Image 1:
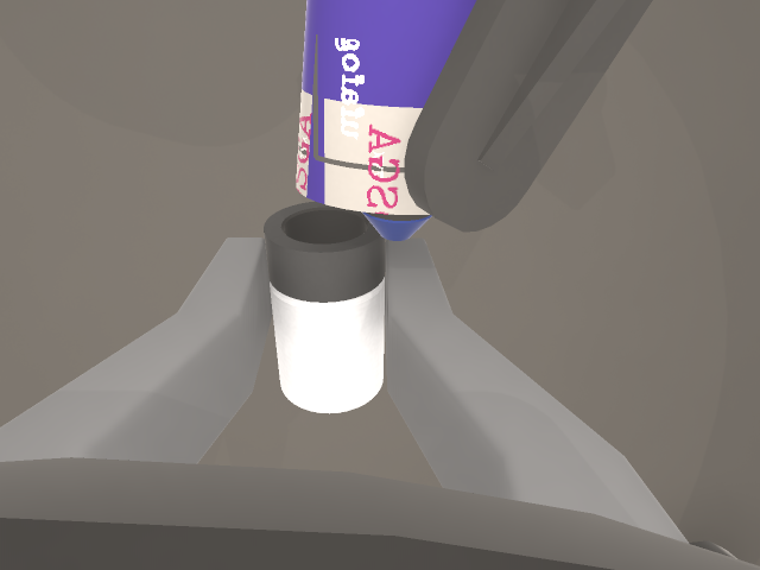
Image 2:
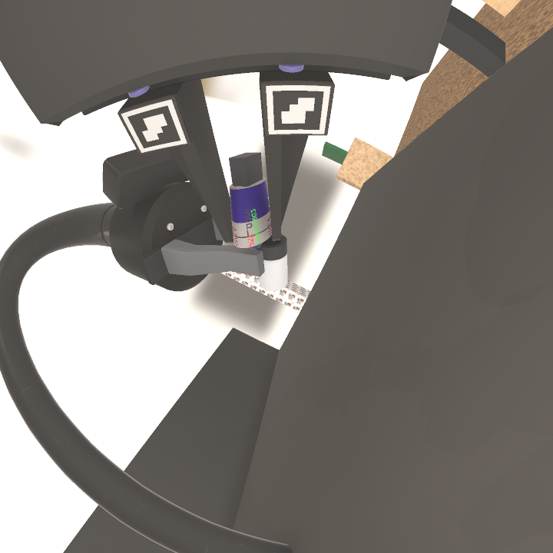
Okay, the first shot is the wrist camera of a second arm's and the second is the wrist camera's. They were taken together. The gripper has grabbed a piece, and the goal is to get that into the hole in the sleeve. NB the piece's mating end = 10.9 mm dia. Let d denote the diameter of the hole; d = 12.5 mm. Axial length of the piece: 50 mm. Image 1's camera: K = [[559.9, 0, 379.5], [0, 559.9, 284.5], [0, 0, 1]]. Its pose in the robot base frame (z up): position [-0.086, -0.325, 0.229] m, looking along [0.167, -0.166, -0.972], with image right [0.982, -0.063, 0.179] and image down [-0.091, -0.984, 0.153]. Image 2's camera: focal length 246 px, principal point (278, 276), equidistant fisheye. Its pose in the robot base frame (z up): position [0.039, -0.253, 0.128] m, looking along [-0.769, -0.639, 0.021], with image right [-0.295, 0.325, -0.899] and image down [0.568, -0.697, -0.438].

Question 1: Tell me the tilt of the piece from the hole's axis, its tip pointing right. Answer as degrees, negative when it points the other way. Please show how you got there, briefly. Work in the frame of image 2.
Tip at (255, 246)
50 mm back along its center line: (245, 155)
If it were straight, that would be at (247, 154)
The difference has a component of 2.6 px left
At about 2.15 px/mm, that's 2.6 / 2.15 = 1.2 mm
Its rear end leans asin(1.2 / 50) = 1° that way, so its tip points right
Answer: +1

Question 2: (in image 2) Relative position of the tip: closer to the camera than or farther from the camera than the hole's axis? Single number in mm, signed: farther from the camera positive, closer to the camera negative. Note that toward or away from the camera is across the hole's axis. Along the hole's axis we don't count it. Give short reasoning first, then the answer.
Image 2: tip at (255, 246), hole at (270, 240)
Image 1: tip at (395, 234), hole at (325, 224)
Let g be the gap along the axis, d the offset away from image 2's camera, and s the offset to the right in image 2
s ≈ -8.8 mm
In image 2 it looks -3.1 mm out along the axis: 0.89 g + 0.46 d + 0.02 s = -3.1
In image 1 it looks 10.1 mm across the axis (right is positive): -0.89 d - 0.46 s = 10.1
Solving: g = 0.2 mm, d = -6.8 mm
Answer: -6.8

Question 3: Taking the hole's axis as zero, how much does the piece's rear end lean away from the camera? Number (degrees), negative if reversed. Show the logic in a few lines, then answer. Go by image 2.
If it were straight, the piece would be seen about 62° from end-on
It's seen about 60° from end-on
Its rear end leans 62 - 60 = 2° closer to the camera, so its tip points farther from the camera
Answer: -2

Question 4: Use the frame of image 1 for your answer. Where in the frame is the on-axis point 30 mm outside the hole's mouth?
(315, 2)

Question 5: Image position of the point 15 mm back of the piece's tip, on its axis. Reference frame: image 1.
(402, 131)

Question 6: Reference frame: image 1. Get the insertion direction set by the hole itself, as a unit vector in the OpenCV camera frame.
[-0.01, 0.86, 0.52]

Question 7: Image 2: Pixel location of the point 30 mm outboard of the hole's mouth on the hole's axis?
(268, 189)

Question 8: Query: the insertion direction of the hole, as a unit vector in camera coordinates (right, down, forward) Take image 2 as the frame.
[0.03, 0.81, 0.59]

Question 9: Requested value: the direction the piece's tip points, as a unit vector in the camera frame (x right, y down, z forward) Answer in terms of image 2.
[0.06, 0.79, 0.60]

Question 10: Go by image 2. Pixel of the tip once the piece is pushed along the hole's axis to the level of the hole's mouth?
(255, 247)

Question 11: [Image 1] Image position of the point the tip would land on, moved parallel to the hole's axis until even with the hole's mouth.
(395, 235)
